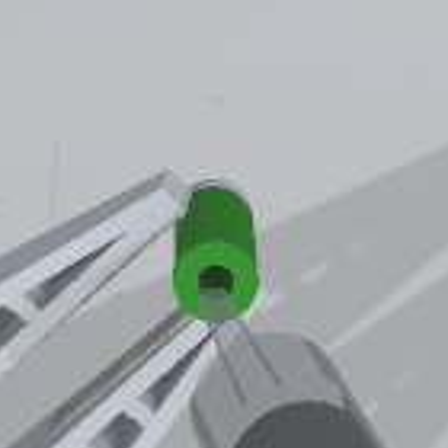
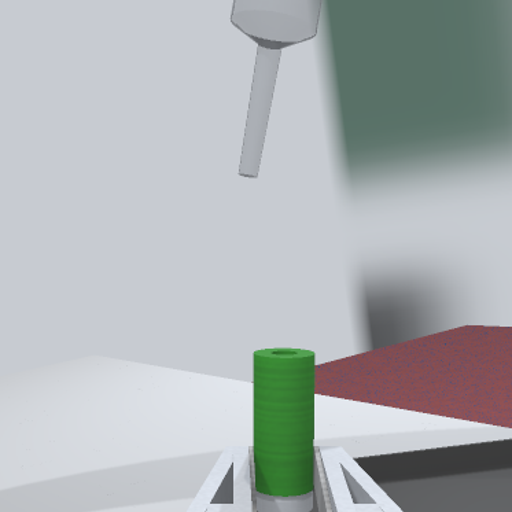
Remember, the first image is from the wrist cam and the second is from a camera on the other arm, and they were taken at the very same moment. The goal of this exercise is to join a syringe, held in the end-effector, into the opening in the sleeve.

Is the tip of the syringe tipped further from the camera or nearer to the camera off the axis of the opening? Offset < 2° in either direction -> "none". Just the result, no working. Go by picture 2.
nearer
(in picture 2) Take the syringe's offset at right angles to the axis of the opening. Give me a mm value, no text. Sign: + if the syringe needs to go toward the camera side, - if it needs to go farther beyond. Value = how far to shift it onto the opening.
4.8
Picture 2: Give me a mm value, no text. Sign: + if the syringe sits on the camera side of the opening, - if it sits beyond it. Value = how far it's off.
-4.8
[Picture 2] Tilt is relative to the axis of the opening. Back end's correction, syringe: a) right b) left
b
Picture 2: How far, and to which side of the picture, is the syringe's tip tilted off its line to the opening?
9° to the left
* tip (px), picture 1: [213, 302]
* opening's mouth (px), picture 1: [216, 282]
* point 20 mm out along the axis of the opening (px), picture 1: [217, 345]
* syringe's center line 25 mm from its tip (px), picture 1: [269, 408]
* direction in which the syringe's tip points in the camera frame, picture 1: [-0.26, -0.44, 0.86]
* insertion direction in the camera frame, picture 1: [-0.07, -0.41, 0.91]
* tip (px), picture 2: [247, 175]
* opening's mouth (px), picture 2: [284, 352]
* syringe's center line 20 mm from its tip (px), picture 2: [269, 51]
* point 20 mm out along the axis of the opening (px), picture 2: [285, 225]
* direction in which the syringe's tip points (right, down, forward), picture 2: [-0.17, 0.99, 0.03]
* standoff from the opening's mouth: 27.9 mm
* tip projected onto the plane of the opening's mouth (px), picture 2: [247, 347]
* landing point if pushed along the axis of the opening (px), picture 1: [211, 217]
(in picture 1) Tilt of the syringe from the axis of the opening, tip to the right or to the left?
left
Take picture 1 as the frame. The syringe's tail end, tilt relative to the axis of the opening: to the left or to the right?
right
